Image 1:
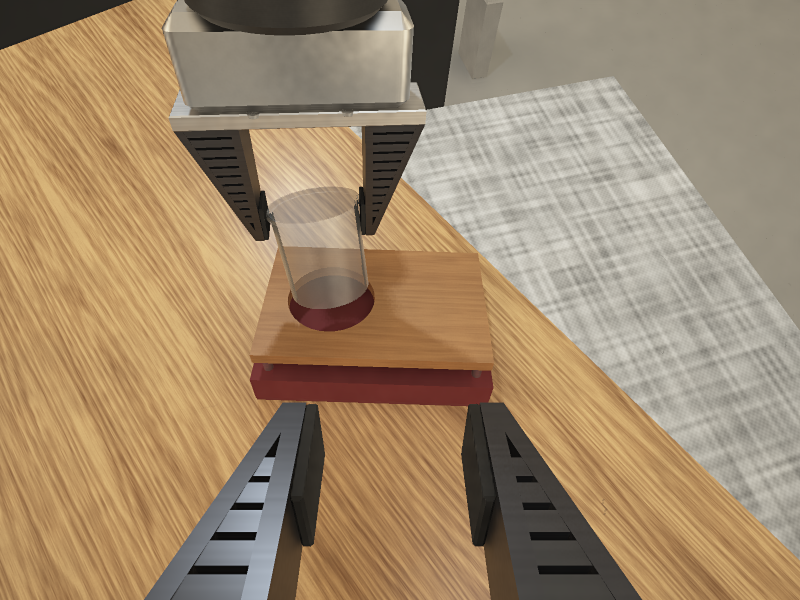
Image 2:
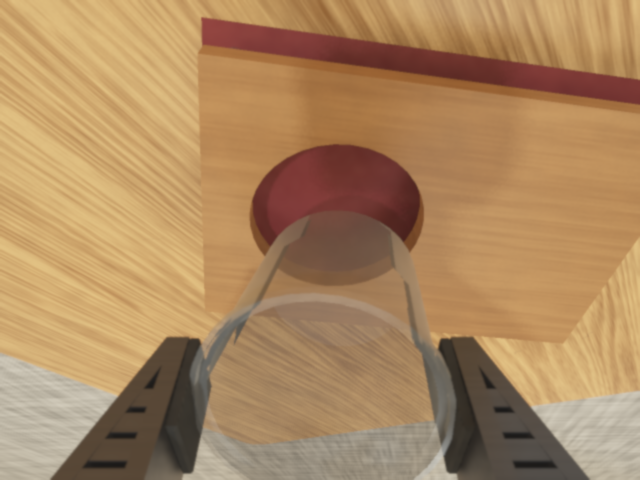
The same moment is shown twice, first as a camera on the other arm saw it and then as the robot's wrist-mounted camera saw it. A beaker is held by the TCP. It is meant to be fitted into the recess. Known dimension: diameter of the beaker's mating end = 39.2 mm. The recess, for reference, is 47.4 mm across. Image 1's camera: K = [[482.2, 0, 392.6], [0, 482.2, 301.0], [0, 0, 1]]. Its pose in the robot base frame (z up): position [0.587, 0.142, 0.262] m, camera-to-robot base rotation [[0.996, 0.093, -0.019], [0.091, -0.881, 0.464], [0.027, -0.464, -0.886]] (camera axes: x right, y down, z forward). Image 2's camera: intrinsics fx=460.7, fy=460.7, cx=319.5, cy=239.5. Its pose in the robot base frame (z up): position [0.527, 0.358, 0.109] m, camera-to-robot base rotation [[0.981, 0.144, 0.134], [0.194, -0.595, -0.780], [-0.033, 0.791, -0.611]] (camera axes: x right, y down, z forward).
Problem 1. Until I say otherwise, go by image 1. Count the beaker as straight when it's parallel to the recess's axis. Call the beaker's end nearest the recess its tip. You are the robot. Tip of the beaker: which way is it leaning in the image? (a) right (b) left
a

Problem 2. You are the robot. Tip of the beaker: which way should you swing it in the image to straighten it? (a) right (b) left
b

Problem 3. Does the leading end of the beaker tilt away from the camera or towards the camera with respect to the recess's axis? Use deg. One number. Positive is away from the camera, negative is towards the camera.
-16

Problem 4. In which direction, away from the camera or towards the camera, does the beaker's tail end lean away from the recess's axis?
away

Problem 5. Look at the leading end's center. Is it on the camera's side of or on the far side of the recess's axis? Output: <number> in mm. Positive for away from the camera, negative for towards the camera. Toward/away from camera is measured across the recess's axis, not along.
-7

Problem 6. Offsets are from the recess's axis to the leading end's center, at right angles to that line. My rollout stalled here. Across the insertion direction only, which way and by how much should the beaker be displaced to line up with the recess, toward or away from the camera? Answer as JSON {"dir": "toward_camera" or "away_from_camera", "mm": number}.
{"dir": "away_from_camera", "mm": 7}
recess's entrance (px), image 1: (331,297)
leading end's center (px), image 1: (330,287)
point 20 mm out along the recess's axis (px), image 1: (329,271)
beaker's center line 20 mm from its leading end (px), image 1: (323,253)
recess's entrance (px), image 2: (336,223)
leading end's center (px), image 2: (338,282)
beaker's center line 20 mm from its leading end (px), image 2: (331,325)
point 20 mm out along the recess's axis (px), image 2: (338,273)
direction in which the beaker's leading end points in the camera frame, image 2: [0.11, -0.38, 0.92]
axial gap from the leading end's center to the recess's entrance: 16 mm
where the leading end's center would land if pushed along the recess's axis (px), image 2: (336,244)
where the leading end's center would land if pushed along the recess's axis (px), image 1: (332,307)

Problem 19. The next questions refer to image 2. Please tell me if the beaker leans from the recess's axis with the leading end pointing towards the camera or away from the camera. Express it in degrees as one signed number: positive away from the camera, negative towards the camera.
16

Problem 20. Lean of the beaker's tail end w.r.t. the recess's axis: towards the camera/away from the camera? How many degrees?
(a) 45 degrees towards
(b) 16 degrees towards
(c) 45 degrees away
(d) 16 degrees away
b
